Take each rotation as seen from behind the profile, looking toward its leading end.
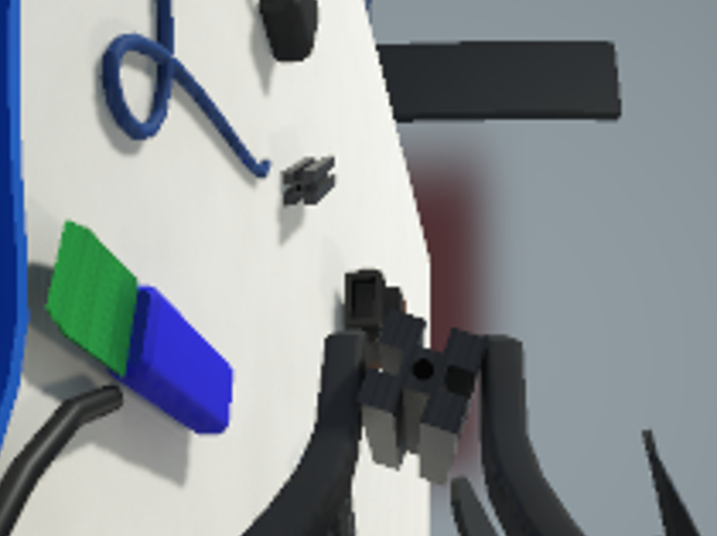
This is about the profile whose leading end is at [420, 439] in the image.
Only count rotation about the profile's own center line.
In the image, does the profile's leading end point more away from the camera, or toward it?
away
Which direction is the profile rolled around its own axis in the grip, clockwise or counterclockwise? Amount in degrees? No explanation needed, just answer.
clockwise, 16°
